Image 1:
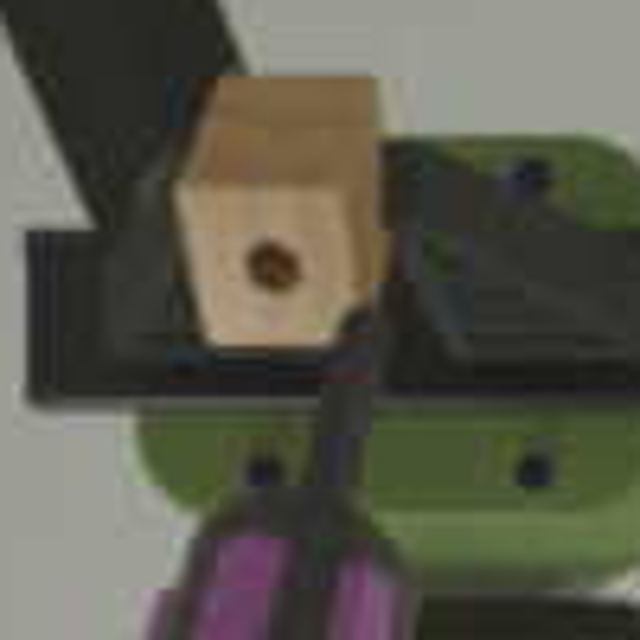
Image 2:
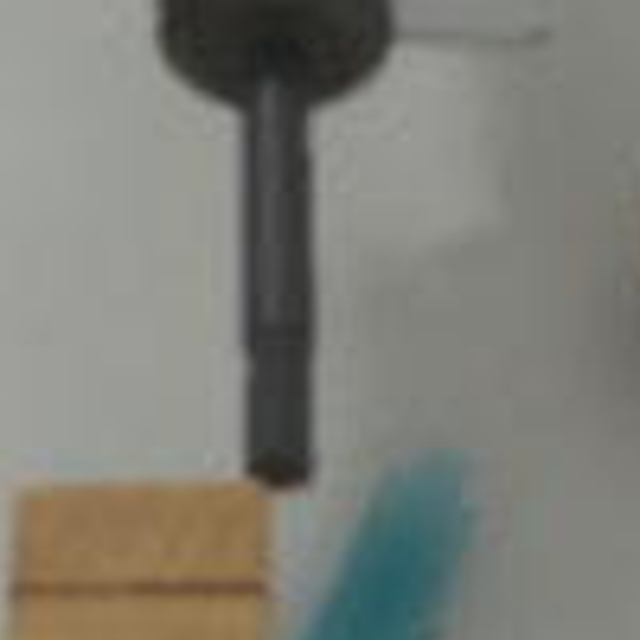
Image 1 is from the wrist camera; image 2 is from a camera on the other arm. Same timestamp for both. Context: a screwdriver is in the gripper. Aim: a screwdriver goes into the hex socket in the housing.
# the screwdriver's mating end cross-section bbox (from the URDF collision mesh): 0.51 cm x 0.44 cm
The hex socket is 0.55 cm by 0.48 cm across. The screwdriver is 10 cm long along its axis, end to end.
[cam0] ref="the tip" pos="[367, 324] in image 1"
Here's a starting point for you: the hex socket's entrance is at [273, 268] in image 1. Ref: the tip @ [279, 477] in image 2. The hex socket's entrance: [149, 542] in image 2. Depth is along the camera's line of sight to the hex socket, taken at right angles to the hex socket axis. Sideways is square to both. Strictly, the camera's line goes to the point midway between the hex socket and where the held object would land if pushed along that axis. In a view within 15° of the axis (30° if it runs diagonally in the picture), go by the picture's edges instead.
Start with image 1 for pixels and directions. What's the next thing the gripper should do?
Shift the screwdriver 9.4 mm to the left and 0.9 mm nearer to the camera. Then guide it straight in.
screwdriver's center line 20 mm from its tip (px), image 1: [337, 445]
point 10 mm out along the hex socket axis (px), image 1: [255, 325]
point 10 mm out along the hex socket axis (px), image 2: [154, 411]
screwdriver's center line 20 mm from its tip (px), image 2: [277, 230]
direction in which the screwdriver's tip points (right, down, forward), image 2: [0.00, 0.93, -0.38]
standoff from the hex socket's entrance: 2.2 mm
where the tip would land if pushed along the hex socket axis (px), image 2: [279, 508]
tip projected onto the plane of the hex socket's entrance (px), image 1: [370, 311]
